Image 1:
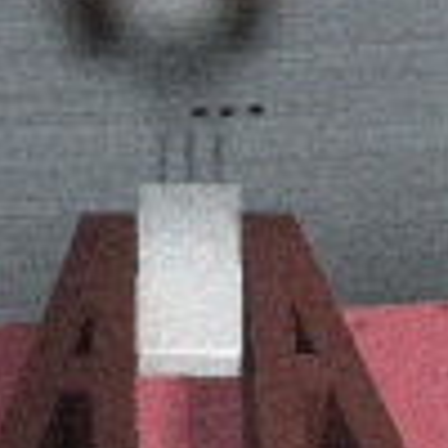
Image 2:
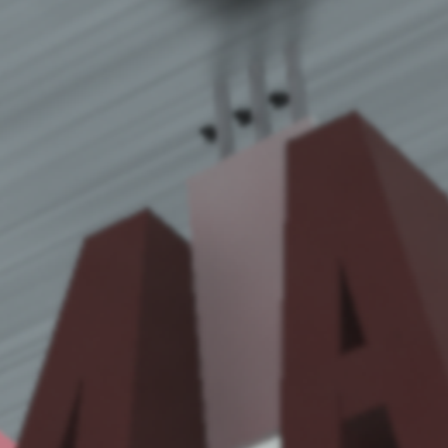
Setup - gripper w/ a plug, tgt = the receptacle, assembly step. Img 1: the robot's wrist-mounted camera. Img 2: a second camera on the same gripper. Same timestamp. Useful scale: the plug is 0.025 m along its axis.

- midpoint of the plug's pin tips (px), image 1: (189, 139)
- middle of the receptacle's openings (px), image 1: (226, 112)
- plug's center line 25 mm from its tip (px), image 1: (187, 362)
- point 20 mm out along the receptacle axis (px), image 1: (244, 302)
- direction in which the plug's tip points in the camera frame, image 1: [0.04, -0.61, 0.79]
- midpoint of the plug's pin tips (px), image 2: (256, 67)
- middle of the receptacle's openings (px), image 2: (245, 117)
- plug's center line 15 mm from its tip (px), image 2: (279, 281)
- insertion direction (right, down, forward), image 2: [0.07, -0.59, 0.80]
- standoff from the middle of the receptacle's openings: 0.4 mm
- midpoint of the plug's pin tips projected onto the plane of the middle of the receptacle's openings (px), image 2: (256, 62)
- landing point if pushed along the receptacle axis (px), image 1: (189, 136)

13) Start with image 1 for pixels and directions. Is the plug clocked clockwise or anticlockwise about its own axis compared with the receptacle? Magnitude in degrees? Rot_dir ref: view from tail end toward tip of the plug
clockwise, 2°

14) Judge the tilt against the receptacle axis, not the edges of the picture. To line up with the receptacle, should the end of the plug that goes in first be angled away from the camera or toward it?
toward

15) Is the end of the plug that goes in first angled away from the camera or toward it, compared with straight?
away

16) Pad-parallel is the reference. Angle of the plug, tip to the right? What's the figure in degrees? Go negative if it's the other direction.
2

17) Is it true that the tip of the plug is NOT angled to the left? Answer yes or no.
yes

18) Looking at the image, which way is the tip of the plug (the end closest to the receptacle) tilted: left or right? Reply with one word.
right

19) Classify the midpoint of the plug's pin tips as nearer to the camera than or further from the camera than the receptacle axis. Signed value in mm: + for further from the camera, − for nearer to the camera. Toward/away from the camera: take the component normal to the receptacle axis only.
3.1

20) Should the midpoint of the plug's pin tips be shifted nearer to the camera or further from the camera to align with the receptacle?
nearer
